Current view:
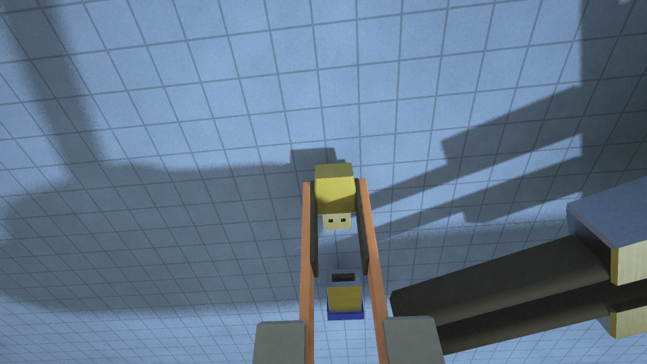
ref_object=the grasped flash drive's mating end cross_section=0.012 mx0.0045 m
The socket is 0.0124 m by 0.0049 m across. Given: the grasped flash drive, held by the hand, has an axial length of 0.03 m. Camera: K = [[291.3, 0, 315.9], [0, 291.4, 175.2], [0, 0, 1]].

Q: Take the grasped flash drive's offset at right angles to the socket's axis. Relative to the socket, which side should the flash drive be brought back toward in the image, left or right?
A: Right
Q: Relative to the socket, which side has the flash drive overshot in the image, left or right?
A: Left
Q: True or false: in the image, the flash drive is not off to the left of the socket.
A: False
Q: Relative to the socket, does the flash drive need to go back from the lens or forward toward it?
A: Back from the lens, 2.3 mm.
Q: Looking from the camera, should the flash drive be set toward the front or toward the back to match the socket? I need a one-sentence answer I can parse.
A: It should be set toward the back.
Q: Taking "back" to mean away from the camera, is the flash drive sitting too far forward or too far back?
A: too far forward
